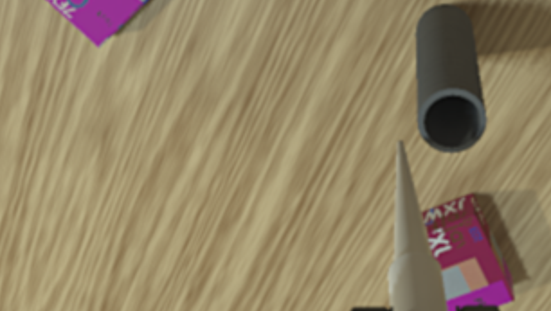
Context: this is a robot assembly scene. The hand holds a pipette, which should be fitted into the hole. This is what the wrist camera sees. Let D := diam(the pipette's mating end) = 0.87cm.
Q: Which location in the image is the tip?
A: [400, 143]
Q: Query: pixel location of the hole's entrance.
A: [452, 121]
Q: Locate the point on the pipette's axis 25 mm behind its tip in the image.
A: [406, 195]
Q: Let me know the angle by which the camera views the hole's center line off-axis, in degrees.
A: 26°
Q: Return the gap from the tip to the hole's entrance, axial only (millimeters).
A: 0.2 mm
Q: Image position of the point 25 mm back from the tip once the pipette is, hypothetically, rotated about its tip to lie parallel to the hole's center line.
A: [399, 194]
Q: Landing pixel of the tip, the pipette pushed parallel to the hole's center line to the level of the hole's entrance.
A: [400, 142]
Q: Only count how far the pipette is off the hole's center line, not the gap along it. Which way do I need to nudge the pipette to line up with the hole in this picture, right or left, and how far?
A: Right, 13.0 mm
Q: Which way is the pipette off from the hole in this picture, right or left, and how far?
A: Left, 13.0 mm
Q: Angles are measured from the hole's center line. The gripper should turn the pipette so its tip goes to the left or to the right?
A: So the tip goes to the right.
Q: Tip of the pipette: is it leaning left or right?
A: Left.
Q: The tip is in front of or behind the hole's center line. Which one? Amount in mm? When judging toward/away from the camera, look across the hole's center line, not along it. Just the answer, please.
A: Behind, 5.1 mm
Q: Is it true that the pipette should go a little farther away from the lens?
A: No
